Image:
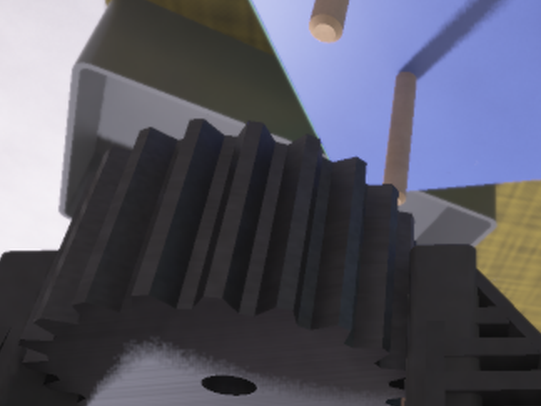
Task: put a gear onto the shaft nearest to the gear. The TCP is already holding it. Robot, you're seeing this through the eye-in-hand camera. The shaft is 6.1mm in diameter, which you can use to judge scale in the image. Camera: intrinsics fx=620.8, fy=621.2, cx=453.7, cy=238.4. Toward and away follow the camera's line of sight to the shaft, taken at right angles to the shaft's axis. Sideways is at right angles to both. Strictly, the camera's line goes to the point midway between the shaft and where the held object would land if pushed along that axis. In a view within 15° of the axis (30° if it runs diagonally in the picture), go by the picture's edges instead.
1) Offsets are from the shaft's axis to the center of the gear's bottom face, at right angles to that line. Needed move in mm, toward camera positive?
1.0 mm
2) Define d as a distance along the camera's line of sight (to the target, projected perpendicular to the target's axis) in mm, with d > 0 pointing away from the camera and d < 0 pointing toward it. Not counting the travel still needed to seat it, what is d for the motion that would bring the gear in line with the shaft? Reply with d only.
-1.0
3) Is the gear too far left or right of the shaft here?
left
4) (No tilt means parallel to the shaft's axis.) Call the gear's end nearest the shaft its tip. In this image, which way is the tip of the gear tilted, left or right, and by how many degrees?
Left, 2 degrees
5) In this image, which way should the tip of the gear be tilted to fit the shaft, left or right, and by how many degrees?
Right, 2 degrees
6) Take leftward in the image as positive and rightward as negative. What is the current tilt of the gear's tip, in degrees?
2°
